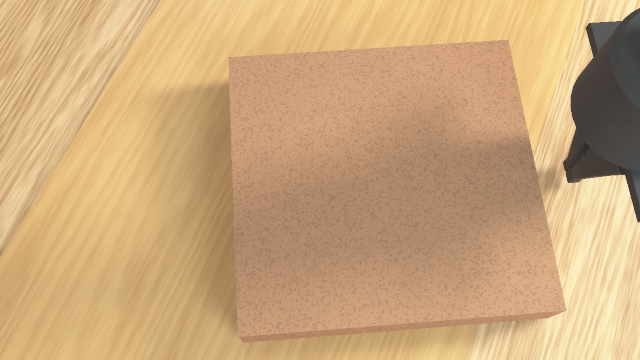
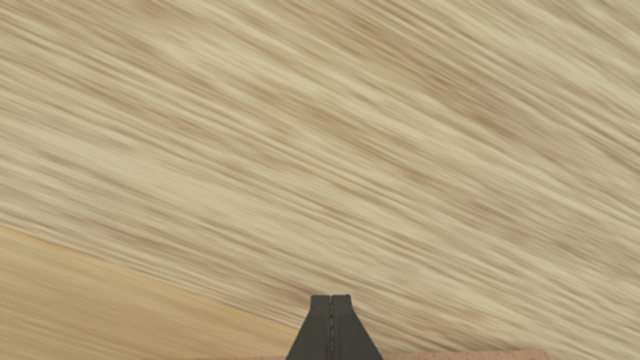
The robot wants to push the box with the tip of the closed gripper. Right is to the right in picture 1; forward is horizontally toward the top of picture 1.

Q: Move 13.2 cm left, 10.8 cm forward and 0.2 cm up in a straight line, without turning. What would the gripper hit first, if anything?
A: The box
